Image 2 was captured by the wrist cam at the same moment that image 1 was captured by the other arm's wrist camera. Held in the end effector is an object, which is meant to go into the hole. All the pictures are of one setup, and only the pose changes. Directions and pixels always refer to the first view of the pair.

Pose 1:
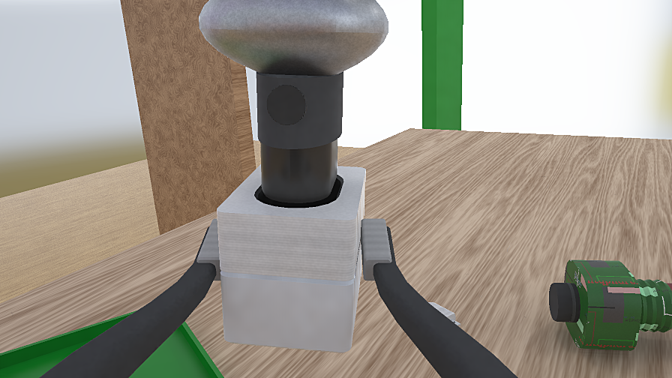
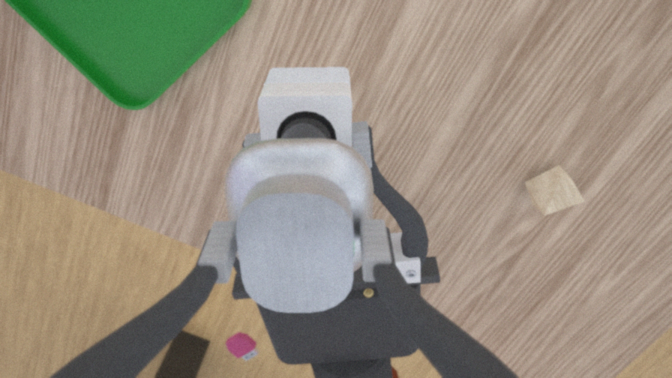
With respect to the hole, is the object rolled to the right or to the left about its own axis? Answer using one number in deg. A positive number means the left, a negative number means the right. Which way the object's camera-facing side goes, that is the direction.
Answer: 0

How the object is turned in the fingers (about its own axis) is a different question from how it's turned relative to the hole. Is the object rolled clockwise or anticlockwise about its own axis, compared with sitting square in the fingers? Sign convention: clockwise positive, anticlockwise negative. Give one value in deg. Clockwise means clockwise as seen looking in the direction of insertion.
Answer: 0

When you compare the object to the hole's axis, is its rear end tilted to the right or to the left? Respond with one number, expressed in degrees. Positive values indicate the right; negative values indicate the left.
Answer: 0
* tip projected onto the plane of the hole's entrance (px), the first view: (301, 186)
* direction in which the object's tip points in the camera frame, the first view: [-0.02, 0.95, 0.31]

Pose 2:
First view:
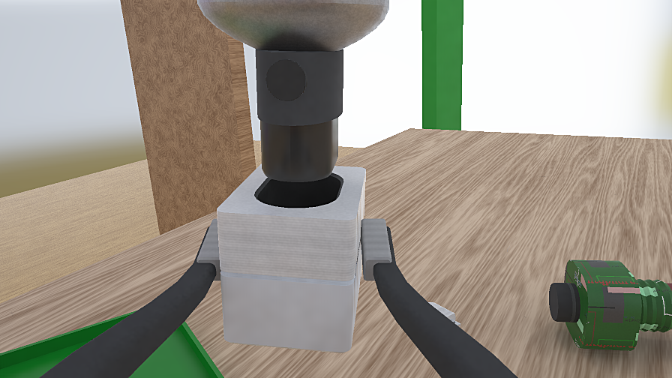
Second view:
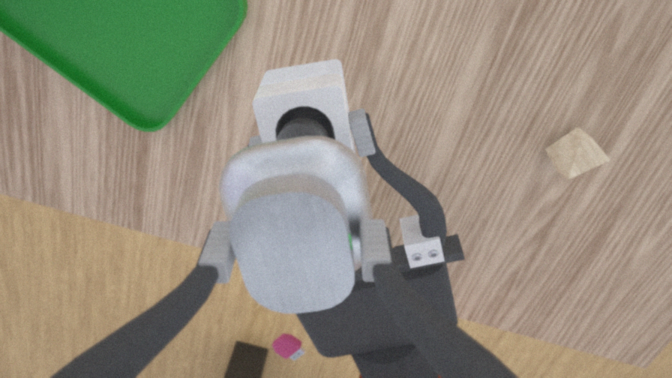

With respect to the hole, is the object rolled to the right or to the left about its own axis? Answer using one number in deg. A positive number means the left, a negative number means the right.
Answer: 0

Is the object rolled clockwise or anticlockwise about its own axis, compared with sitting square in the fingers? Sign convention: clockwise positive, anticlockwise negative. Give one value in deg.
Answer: -9

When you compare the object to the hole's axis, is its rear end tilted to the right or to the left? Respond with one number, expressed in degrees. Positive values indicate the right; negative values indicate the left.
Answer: 0
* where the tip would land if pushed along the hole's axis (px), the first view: (301, 186)
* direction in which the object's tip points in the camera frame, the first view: [-0.02, 0.95, 0.31]

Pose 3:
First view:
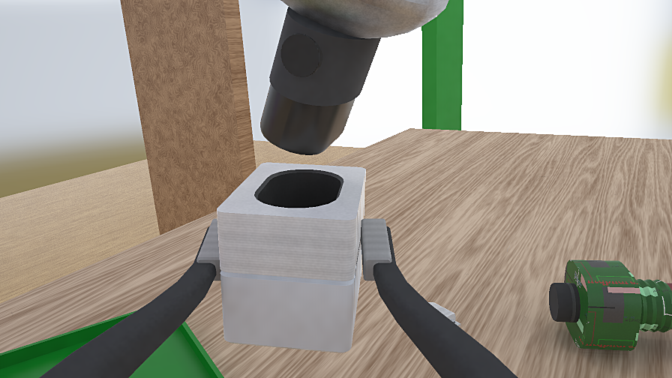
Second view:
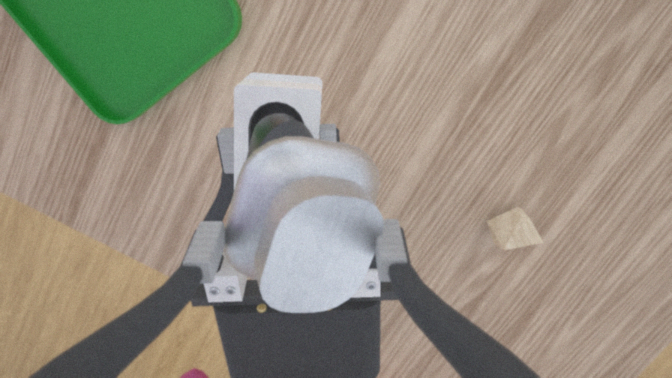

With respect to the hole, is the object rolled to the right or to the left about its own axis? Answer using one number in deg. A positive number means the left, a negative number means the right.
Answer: 12

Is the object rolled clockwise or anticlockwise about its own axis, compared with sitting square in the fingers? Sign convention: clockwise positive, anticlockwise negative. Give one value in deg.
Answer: 19

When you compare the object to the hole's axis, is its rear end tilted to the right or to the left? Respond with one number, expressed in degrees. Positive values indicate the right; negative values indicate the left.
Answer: 16
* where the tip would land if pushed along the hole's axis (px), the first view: (302, 184)
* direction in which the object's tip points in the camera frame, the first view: [-0.31, 0.80, 0.51]

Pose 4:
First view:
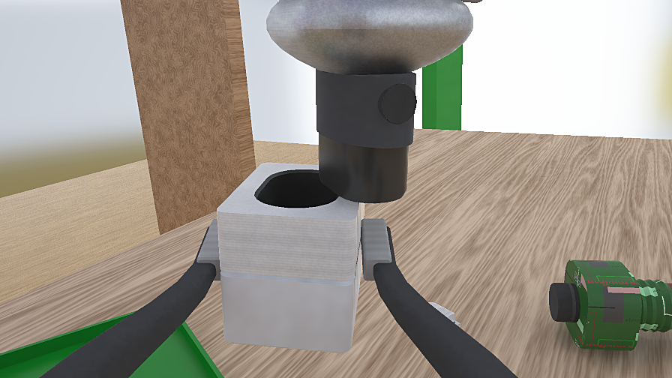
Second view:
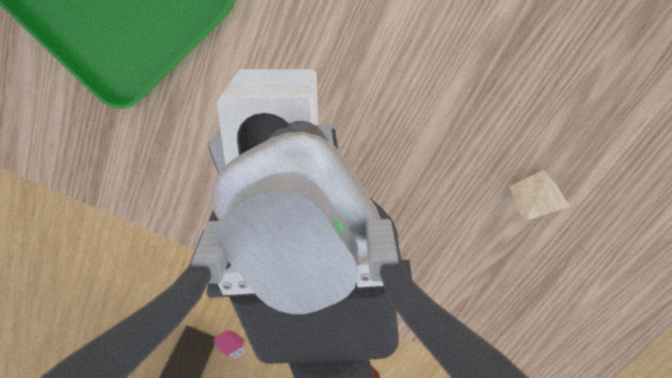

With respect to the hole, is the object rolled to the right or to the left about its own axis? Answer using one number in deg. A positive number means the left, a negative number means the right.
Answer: -30

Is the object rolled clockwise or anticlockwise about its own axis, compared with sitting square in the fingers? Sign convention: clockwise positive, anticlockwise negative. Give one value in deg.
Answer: -30

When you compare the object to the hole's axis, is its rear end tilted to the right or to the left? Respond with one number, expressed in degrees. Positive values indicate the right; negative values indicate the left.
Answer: -1
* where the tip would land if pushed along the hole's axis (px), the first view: (360, 189)
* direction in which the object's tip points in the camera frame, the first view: [0.00, 0.95, 0.31]

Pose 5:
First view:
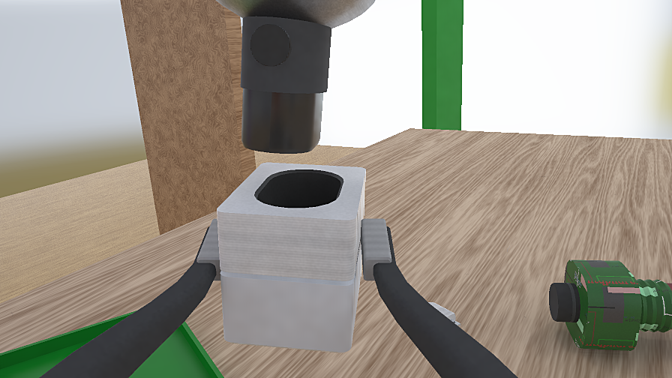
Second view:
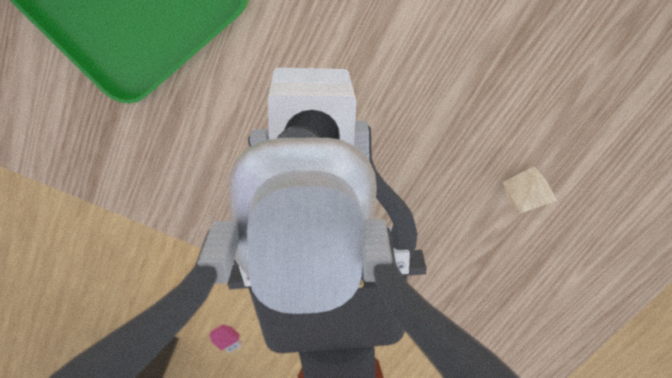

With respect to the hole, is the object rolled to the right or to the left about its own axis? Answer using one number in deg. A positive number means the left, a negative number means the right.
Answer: 0

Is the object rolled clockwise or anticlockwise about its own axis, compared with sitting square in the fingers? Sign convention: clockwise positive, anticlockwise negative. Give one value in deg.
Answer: 3

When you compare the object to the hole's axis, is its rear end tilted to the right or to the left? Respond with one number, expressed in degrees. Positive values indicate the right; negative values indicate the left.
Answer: 4
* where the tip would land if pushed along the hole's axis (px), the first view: (283, 185)
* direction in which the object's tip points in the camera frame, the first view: [-0.08, 0.97, 0.24]

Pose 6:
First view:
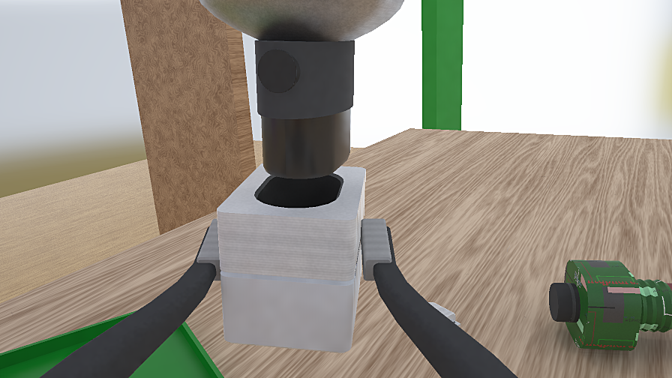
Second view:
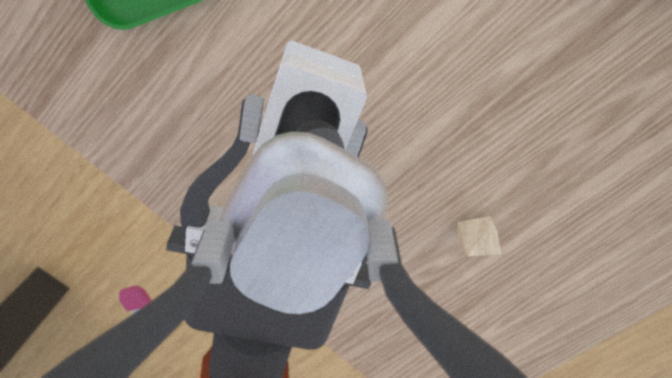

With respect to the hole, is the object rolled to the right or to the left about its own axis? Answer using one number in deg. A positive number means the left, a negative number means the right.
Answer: 11

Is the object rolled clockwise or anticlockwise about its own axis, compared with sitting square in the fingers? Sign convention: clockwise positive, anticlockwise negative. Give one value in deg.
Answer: 31

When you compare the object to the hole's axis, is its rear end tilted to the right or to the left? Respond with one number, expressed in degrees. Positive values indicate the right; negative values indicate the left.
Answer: -1
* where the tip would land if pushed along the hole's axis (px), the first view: (308, 192)
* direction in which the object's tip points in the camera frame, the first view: [-0.01, 0.95, 0.31]
